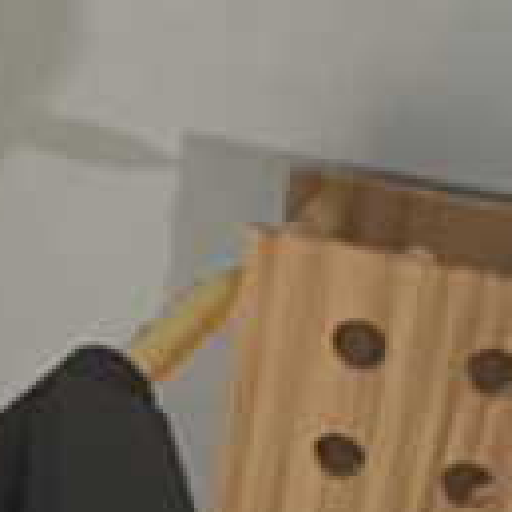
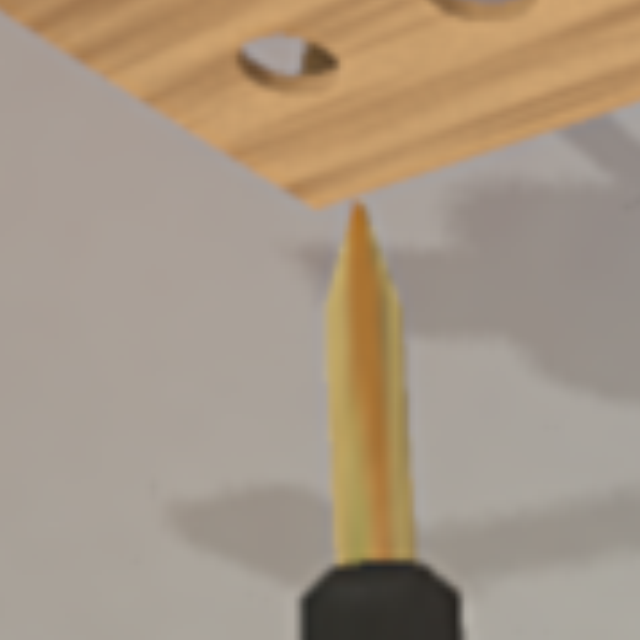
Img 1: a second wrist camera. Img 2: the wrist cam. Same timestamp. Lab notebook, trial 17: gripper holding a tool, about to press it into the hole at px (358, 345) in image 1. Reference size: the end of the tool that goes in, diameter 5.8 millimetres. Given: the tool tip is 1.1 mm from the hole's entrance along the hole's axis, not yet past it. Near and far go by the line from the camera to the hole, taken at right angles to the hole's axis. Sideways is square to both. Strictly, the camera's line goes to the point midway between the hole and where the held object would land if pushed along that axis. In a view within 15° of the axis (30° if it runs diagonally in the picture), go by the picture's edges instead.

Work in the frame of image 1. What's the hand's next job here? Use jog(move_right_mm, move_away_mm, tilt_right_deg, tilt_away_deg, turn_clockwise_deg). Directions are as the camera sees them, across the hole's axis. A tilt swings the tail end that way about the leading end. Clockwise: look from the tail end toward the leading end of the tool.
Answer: jog(17.0, 2.2, 8, -7, 0)
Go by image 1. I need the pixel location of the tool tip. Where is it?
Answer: (243, 269)
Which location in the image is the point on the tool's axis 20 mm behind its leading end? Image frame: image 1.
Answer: (159, 346)
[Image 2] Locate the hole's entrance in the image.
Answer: (289, 66)
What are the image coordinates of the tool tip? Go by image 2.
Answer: (358, 203)
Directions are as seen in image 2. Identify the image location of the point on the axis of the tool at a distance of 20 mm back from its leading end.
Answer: (370, 458)
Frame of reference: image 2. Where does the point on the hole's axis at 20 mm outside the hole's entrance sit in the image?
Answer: (244, 332)
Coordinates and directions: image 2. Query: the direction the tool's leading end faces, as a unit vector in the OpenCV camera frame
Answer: [-0.11, -0.90, 0.41]
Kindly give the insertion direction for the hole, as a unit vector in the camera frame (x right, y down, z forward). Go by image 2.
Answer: [0.04, -0.86, 0.51]
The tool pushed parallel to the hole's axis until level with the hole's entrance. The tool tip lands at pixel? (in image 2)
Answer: (360, 190)
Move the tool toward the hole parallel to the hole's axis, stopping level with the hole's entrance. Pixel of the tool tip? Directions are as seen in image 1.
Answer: (245, 265)
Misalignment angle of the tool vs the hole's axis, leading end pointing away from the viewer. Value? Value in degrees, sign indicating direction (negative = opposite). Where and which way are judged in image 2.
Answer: -4
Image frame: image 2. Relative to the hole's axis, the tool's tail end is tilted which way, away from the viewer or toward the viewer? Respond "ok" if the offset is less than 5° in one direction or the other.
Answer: ok
